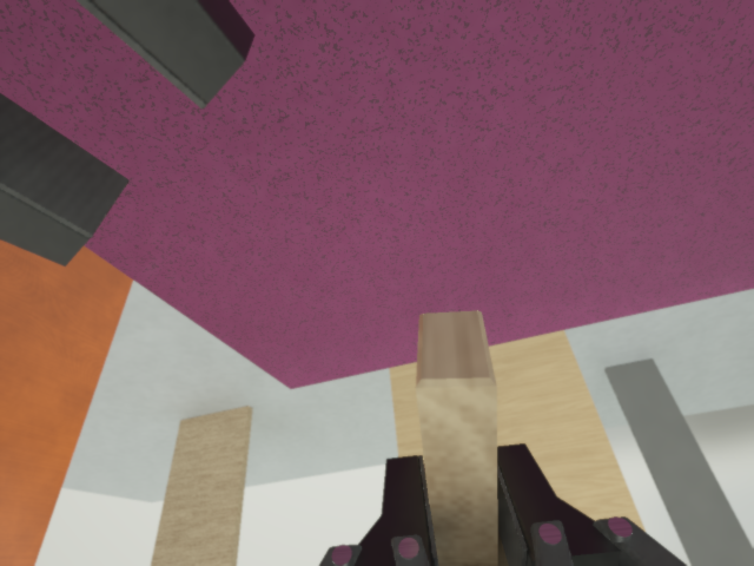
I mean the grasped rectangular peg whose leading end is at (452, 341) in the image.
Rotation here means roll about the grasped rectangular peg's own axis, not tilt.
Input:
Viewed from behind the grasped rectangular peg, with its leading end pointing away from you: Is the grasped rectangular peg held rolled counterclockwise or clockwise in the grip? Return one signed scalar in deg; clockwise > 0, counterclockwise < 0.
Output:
-8
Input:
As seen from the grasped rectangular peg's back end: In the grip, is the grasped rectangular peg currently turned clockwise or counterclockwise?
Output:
counterclockwise
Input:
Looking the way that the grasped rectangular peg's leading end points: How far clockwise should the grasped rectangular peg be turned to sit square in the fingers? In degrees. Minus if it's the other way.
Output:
8
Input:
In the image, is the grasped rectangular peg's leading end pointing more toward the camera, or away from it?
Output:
toward
